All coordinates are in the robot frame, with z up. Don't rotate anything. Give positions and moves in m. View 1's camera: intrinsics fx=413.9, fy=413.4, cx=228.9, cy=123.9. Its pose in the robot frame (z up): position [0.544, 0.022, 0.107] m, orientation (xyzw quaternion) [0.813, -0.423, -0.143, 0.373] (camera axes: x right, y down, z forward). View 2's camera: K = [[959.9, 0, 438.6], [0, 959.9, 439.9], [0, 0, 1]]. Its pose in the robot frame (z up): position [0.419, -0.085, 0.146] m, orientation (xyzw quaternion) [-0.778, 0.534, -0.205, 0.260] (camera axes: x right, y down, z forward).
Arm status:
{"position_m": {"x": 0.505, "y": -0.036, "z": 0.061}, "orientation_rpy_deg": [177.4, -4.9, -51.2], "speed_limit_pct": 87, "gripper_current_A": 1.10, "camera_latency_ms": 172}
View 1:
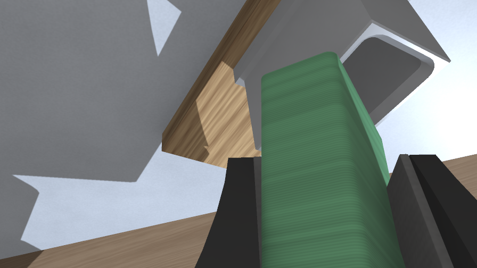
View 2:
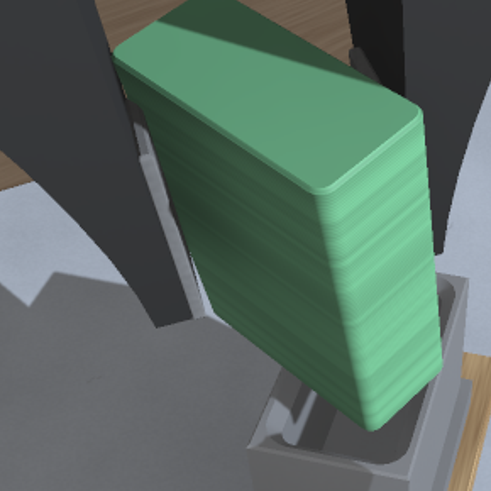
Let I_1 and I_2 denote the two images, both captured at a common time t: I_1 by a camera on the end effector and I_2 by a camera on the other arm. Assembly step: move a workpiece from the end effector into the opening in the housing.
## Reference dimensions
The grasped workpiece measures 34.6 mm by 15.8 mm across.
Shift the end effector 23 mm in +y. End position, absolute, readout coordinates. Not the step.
{"x": 0.505, "y": -0.013, "z": 0.061}
